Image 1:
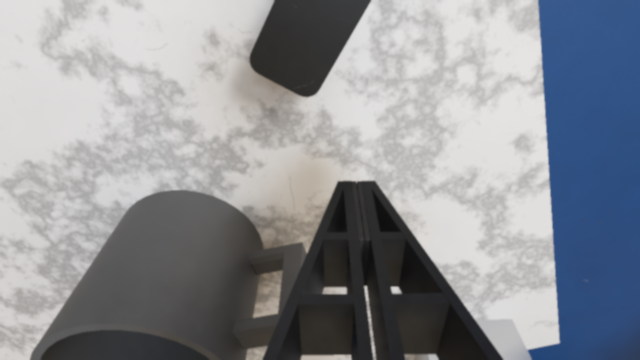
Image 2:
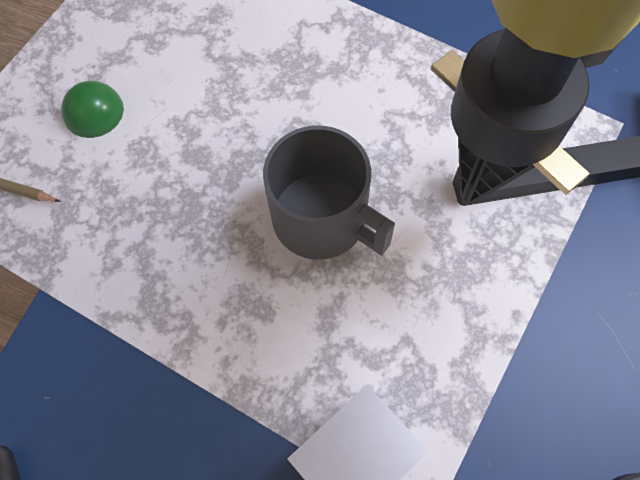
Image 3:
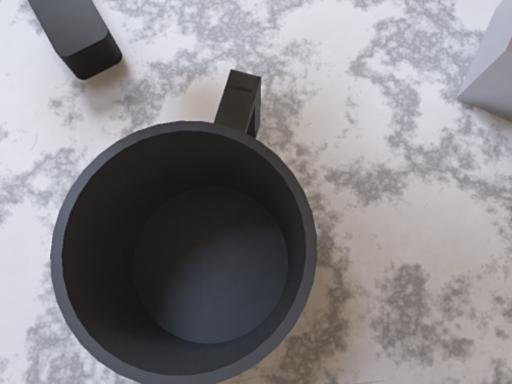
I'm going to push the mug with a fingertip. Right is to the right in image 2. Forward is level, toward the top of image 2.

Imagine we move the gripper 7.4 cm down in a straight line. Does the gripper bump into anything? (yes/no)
yes
